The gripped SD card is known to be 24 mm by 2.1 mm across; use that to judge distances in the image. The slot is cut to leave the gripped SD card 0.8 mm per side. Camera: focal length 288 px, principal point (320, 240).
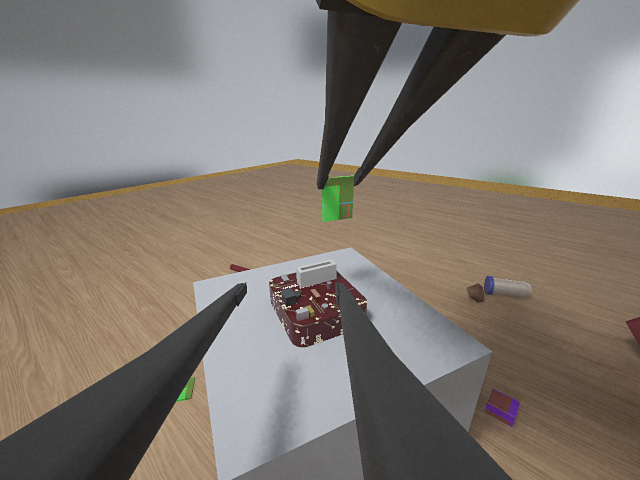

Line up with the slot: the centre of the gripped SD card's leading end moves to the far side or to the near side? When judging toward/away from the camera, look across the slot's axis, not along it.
Near side
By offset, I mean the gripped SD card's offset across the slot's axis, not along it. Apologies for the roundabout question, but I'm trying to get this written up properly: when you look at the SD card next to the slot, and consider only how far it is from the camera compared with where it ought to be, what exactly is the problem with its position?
It's too far from the camera
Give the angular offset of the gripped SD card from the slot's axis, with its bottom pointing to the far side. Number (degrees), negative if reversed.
-0.6
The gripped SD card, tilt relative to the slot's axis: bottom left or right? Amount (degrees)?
Left, 0.5°
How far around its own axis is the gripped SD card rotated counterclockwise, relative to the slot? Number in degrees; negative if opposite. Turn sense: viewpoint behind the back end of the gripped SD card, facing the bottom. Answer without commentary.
-3.7
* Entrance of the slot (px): (316, 265)
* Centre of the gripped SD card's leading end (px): (337, 219)
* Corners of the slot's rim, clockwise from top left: (300, 268), (330, 261), (332, 263), (302, 270)
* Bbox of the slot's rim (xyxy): [300, 261, 332, 270]
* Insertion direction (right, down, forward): [0.01, 0.92, 0.40]
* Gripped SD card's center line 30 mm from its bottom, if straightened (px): (338, 179)
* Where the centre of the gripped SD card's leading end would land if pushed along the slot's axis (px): (336, 260)
